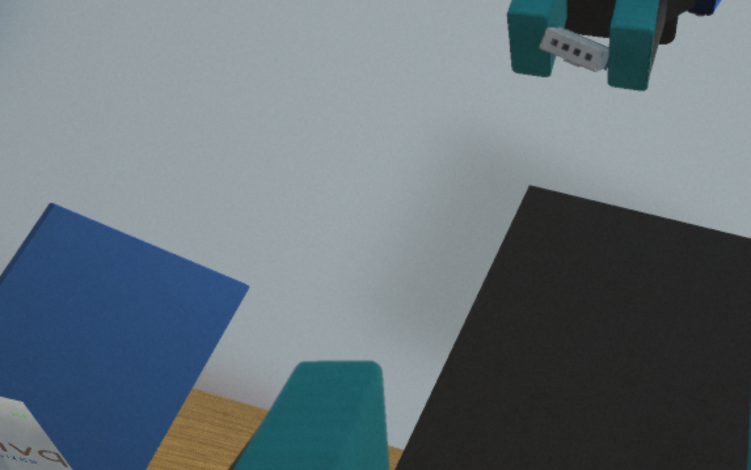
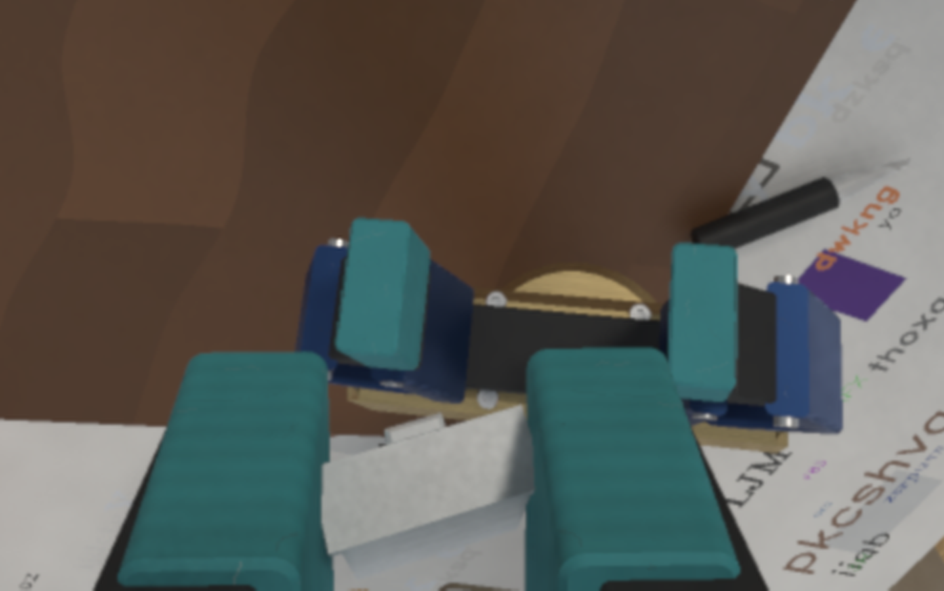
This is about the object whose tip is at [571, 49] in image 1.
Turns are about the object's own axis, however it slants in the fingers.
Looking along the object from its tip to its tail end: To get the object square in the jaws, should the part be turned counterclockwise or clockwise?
Counterclockwise
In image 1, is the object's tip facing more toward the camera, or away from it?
Toward
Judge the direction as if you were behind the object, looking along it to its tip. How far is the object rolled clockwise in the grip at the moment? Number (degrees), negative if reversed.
-15
